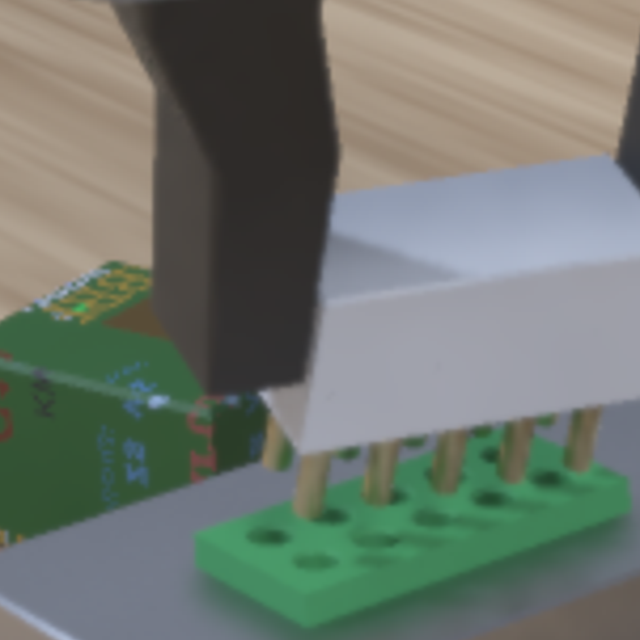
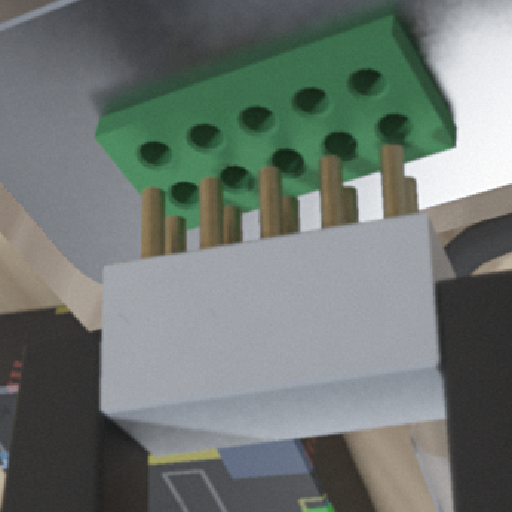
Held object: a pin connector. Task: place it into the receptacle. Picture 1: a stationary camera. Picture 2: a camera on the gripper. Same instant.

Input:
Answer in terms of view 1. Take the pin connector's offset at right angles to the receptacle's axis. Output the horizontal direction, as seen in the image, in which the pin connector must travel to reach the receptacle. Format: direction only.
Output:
left
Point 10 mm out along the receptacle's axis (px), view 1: [405, 371]
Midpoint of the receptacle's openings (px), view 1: [412, 505]
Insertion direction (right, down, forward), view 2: [0.11, -0.76, 0.64]
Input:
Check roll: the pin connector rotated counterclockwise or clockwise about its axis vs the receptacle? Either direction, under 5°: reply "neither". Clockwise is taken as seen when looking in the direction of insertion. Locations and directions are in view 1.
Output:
Clockwise
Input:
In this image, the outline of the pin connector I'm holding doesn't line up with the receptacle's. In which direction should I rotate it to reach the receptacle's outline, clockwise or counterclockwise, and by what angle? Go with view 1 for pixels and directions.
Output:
Counterclockwise, 12°.
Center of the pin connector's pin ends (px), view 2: [279, 187]
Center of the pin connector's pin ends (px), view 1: [427, 462]
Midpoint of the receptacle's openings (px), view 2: [273, 142]
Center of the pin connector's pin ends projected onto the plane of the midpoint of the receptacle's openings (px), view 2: [284, 156]
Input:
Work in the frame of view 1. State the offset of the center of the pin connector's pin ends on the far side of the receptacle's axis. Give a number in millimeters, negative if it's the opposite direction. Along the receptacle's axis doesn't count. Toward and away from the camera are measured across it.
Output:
-1
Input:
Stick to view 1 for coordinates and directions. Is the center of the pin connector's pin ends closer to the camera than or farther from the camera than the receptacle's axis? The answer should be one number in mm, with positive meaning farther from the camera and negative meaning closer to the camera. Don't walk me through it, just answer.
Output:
-1
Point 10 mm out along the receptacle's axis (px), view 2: [258, 226]
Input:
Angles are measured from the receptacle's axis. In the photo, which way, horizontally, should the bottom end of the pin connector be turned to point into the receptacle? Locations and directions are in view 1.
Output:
Right
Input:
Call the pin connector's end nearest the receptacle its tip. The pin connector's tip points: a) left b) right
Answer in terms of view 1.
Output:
a
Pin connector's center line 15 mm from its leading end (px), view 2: [284, 352]
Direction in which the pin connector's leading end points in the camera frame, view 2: [-0.04, -0.91, 0.40]
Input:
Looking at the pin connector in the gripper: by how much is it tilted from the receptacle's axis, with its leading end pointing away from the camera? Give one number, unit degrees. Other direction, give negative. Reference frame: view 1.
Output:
15
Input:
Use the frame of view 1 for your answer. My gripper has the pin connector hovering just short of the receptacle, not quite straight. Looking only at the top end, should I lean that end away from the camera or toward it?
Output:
Away from the camera.
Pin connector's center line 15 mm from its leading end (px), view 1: [459, 288]
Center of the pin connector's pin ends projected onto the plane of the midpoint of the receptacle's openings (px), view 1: [430, 513]
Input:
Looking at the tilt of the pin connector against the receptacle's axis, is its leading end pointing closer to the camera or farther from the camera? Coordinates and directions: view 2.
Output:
Closer
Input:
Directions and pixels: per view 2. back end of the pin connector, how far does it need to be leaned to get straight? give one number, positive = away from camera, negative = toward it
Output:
-15°
